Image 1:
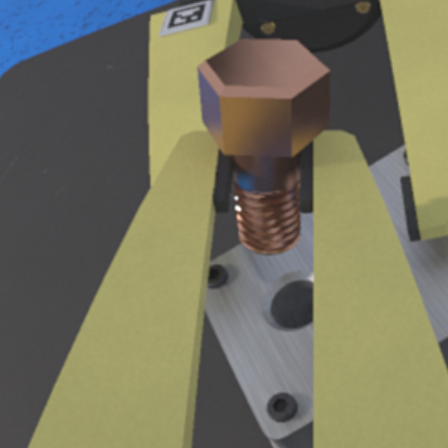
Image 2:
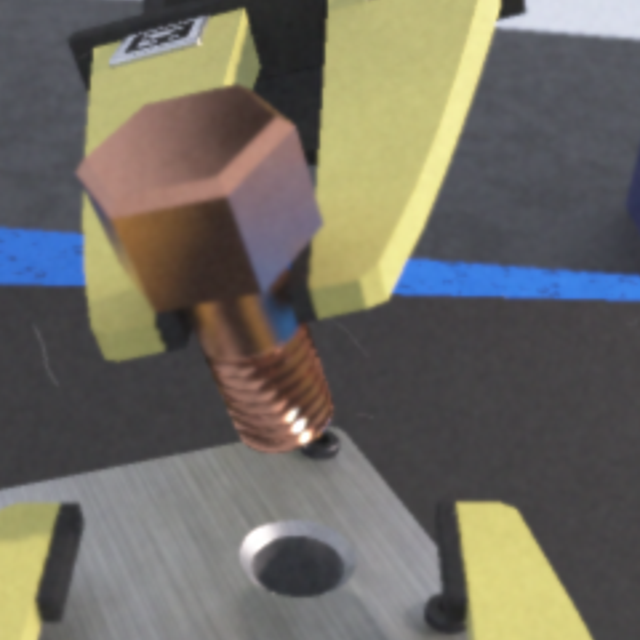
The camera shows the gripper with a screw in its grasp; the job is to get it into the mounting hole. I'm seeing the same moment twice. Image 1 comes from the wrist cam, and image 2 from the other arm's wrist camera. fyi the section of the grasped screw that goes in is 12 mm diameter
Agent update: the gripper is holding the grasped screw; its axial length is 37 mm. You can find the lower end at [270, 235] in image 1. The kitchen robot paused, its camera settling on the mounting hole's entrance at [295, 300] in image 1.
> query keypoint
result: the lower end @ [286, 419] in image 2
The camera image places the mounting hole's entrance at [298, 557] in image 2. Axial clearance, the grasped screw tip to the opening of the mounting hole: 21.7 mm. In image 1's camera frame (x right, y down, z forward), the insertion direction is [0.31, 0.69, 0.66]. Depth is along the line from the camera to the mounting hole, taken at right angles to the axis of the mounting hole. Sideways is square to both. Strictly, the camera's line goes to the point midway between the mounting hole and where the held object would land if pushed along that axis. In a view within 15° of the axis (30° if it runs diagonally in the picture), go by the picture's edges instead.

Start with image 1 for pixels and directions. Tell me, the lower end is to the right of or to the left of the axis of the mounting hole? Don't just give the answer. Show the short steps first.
Lower end at [270, 235], mounting hole at [295, 300]
Gap along the axis ≈ 21.7 mm
Pushed straight in, it lands at [306, 296]
Its miss has a component of 11.6 px to the right
Scale that way ≈ 4.73 px/mm
Offset = 11.6 / 4.73 = 2.5 mm
Answer: Right
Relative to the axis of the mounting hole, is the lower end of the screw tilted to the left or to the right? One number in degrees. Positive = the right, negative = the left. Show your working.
Lower end at [270, 235]
30 mm back along its center line: [264, 97]
If it were straight, that would be at [205, 124]
The difference has a component of 65.0 px to the right
At about 6.15 px/mm, that's 65.0 / 6.15 = 10.6 mm
Its top leans asin(10.6 / 30) = 21° that way, so its lower end points to the left
Answer: -21
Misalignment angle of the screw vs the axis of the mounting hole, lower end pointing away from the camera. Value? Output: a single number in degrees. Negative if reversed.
-2
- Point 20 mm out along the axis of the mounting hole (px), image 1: [261, 245]
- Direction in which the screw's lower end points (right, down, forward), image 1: [0.00, 0.83, 0.55]
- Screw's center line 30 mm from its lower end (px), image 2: [202, 200]
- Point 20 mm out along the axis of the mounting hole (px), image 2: [307, 430]
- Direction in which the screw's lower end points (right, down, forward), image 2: [0.24, 0.64, 0.73]
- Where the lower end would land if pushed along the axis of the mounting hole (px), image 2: [279, 558]
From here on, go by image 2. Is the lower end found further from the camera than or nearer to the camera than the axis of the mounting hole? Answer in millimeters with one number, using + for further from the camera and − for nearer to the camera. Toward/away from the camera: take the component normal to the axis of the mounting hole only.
-0.5
